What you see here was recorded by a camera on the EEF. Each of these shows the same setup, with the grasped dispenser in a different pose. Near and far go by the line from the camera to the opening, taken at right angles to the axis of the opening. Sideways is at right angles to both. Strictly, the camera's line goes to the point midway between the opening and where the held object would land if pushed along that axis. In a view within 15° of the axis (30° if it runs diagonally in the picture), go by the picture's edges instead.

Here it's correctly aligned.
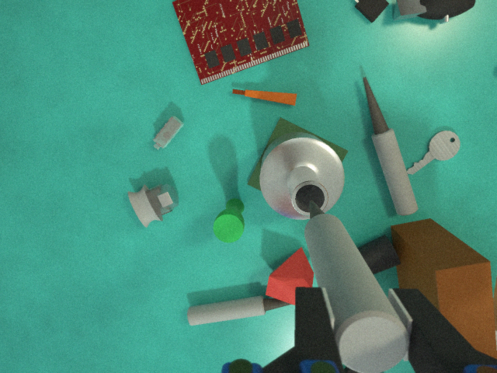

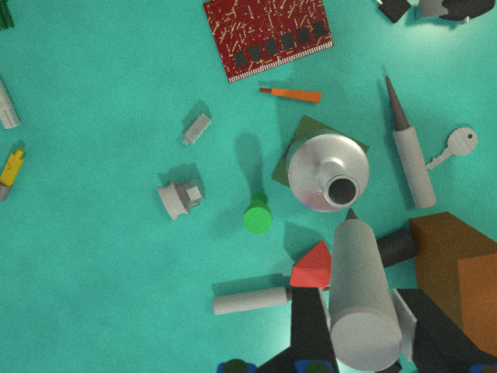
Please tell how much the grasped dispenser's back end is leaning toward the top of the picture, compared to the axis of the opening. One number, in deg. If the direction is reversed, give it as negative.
+3
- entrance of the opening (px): (342, 191)
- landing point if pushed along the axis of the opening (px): (341, 198)
